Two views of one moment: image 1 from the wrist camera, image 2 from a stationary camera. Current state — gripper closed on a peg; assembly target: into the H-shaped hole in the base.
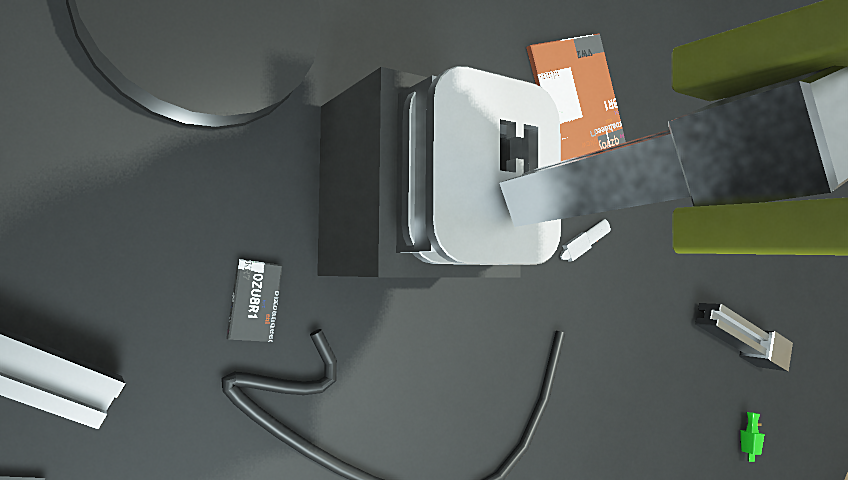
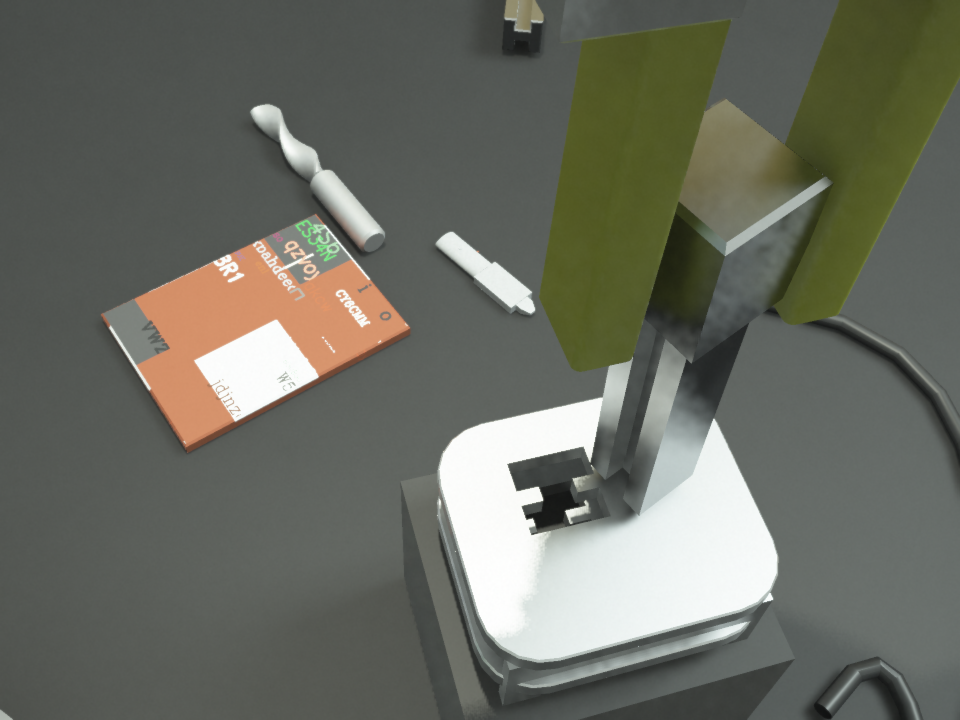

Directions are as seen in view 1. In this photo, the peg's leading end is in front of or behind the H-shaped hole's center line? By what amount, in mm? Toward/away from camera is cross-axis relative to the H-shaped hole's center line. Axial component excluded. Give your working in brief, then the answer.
View 1: leading end at (522, 198), H-shaped hole at (519, 148)
View 2: leading end at (640, 470), H-shaped hole at (558, 489)
Let g be the gap along the axis, d the offset away from view 1's camera, and s the offset downward in view 1
s ≈ 15.9 mm
In view 1 it looks -3.0 mm out along the axis: 0.69 g + 0.72 d - 0.04 s = -3.0
In view 2 it looks 15.4 mm across the axis (right is positive): -0.69 d + 0.72 s = 15.4
Solving: g = 2.6 mm, d = -5.7 mm
Answer: 5.7 mm in front
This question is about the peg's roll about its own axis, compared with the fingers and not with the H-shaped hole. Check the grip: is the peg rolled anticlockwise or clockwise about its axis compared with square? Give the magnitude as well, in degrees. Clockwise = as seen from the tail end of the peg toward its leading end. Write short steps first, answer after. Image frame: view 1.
Across its leading end, its midline runs from (515, 178) to (529, 218)
Square in the fingers, that would run from (521, 177) to (523, 219)
So it's rolled about 21° anticlockwise
Answer: 21° anticlockwise
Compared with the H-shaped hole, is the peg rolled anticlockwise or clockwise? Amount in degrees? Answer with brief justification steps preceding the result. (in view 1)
Across its leading end, its midline runs from (515, 178) to (529, 218)
Matched to the H-shaped hole, that would run from (521, 177) to (522, 219)
So it's rolled about 22° anticlockwise
Answer: 22° anticlockwise
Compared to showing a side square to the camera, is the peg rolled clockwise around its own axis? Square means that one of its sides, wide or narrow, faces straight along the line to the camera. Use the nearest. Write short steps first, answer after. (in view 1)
Across its leading end, its midline runs from (515, 178) to (529, 218)
Square to the camera, that would run from (517, 177) to (526, 218)
So it's rolled about 8° anticlockwise
Answer: No
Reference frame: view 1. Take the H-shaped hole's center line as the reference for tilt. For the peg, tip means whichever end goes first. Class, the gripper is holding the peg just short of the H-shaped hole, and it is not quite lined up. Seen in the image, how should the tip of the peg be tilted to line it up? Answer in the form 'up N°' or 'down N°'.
up 3°
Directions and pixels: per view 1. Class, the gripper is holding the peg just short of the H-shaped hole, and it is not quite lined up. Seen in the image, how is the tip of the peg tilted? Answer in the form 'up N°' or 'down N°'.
down 3°
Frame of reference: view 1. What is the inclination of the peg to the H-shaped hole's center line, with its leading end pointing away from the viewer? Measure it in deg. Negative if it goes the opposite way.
1
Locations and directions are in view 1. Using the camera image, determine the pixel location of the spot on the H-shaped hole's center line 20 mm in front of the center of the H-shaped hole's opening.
(566, 135)
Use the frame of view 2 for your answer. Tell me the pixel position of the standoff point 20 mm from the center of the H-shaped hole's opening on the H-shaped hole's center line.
(568, 437)
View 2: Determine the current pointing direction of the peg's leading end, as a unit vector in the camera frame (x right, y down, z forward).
[-0.01, 0.55, 0.83]
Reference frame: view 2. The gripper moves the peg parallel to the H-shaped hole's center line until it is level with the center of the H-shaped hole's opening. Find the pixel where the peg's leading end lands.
(638, 476)
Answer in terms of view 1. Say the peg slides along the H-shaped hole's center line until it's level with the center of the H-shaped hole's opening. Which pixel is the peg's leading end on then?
(516, 199)
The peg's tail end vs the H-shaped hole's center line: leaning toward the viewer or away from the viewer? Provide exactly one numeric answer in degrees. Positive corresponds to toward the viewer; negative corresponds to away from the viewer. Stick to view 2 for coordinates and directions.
3
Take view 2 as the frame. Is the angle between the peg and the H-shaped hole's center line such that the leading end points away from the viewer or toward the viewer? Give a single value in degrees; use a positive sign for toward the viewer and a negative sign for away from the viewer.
-3
